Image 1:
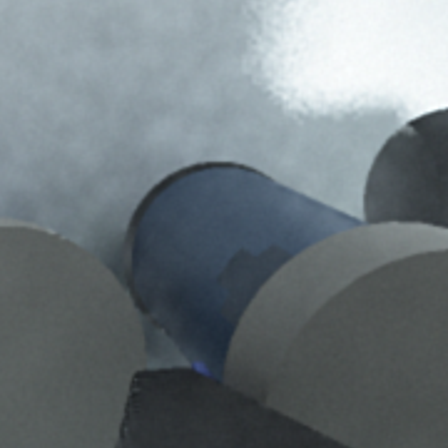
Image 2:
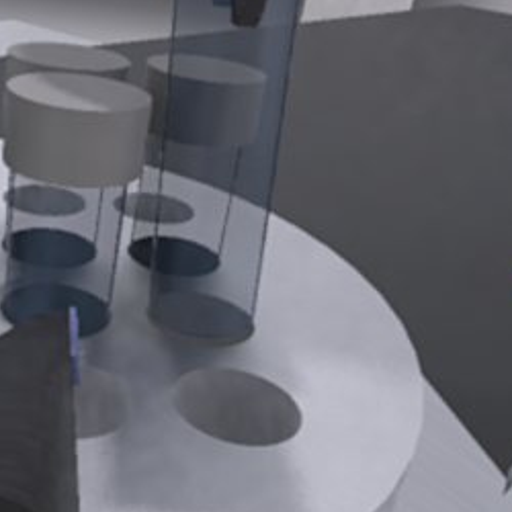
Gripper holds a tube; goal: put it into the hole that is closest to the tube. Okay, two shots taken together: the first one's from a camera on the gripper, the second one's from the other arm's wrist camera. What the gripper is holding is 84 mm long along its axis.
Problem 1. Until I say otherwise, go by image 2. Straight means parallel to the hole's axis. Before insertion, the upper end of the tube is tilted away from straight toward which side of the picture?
Left
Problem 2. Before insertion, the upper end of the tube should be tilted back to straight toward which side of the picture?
Right
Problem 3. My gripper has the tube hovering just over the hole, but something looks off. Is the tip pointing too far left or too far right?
Too far right.
